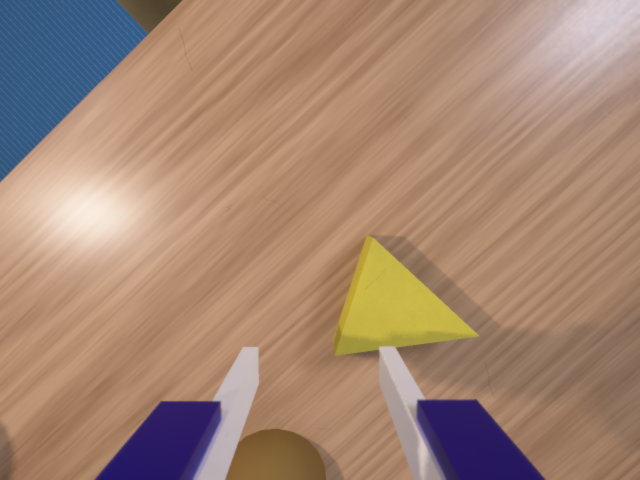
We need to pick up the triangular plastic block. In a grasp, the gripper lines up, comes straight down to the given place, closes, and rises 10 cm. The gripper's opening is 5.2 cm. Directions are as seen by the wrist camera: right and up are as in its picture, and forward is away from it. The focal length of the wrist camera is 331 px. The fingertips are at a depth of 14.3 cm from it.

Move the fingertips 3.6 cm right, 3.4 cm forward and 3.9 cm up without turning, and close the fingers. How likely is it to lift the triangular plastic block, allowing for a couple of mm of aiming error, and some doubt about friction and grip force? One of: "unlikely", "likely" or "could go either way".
could go either way
